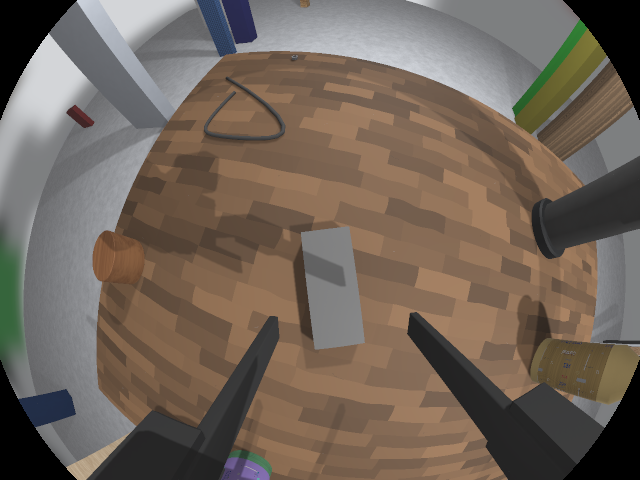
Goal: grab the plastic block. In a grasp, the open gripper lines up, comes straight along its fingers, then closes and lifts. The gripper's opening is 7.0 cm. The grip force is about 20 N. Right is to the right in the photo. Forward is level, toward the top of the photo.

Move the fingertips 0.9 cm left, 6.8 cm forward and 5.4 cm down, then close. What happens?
The fingers miss it, and close on air.

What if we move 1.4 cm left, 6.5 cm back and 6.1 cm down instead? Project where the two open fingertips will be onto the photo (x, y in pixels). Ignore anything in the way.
(279, 382) and (361, 383)

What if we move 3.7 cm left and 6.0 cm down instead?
(251, 311) and (336, 313)
